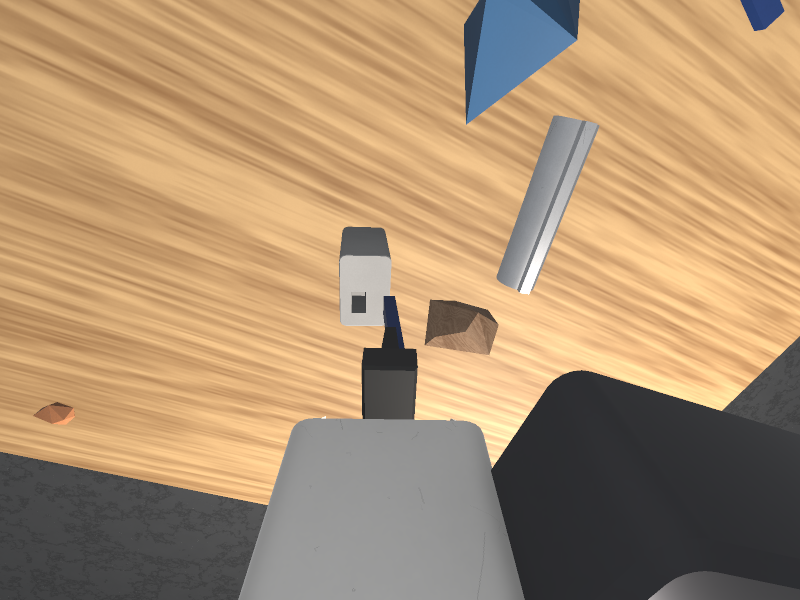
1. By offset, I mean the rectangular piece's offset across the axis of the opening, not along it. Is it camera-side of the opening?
No.

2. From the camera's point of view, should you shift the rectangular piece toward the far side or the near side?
The near side

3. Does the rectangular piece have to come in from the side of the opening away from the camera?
Yes

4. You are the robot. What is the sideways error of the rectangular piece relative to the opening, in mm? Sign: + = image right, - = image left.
+16.7 mm

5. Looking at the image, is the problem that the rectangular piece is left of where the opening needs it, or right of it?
It's right of it.

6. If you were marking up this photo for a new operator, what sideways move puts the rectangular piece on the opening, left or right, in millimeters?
Left, 16.7 mm
